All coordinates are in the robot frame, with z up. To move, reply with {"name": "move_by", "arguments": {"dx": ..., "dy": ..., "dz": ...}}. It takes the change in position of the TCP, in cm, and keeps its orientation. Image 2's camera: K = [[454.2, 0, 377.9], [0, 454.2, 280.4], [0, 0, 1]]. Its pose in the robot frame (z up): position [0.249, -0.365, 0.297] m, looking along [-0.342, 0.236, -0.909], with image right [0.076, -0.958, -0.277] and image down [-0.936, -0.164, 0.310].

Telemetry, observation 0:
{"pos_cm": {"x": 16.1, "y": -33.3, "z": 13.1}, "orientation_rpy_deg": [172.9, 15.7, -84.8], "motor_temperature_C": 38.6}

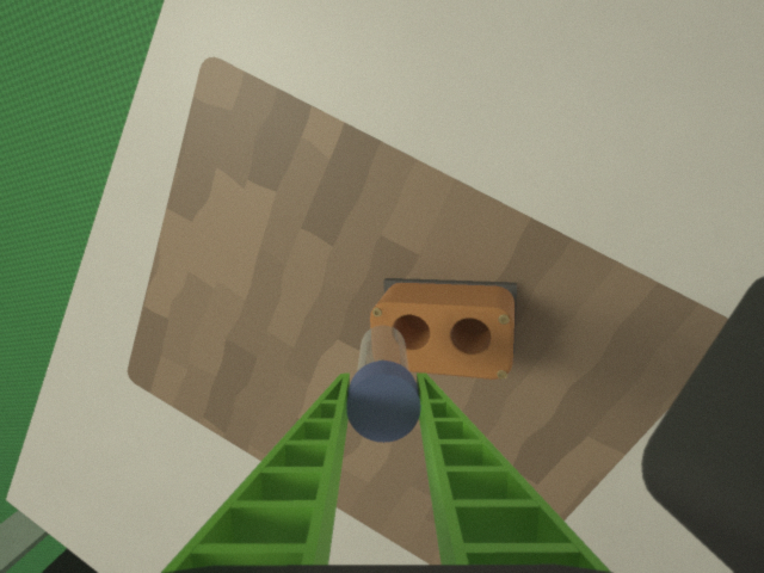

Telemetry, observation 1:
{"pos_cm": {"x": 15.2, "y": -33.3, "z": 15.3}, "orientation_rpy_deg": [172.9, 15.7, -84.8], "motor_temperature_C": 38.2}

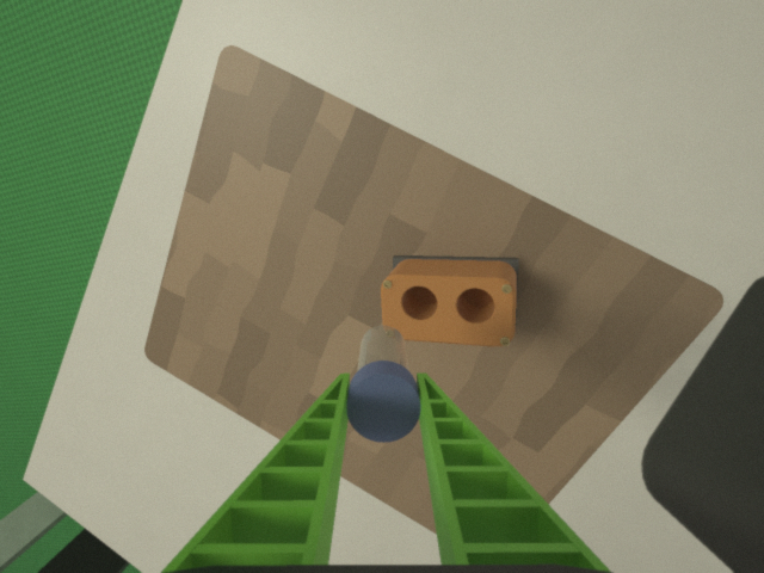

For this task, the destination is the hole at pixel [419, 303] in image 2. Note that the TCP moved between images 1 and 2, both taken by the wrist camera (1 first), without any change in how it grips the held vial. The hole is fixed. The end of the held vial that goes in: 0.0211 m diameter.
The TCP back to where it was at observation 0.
{"name": "move_by", "arguments": {"dx": 0.9, "dy": 0.0, "dz": -2.2}}

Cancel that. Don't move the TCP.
{"name": "move_by", "arguments": {"dx": 0.0, "dy": 0.0, "dz": 0.0}}

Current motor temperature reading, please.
38.2 C
